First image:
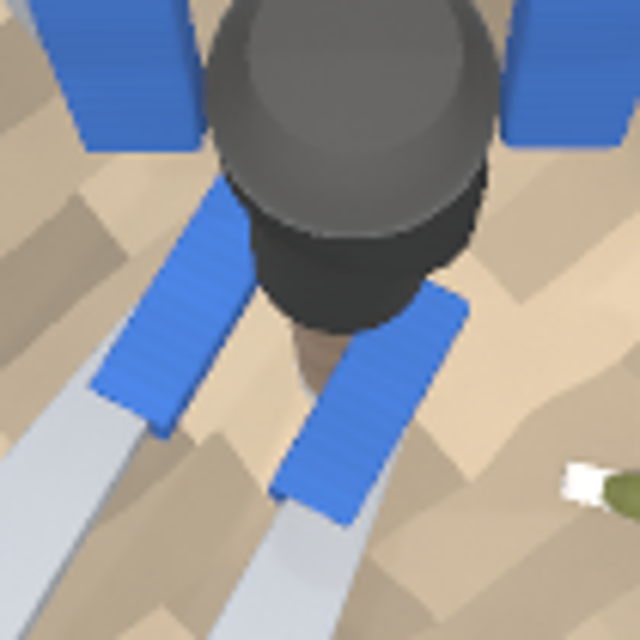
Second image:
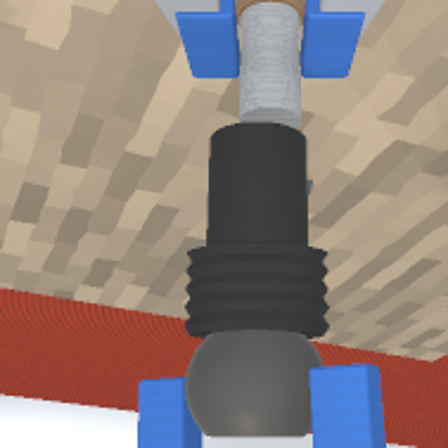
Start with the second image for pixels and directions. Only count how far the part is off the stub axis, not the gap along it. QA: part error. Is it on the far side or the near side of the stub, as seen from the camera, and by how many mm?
Near side, 5 mm

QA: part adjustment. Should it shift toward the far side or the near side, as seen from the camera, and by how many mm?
Far side, 5 mm

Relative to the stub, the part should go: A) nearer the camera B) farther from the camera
B

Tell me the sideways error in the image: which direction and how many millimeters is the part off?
Left, 3 mm

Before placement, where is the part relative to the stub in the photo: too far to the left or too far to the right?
It's too far to the left.

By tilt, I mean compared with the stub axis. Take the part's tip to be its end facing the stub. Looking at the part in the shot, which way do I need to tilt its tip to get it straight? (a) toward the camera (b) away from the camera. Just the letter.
b

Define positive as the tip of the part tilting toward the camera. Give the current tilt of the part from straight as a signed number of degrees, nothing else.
3
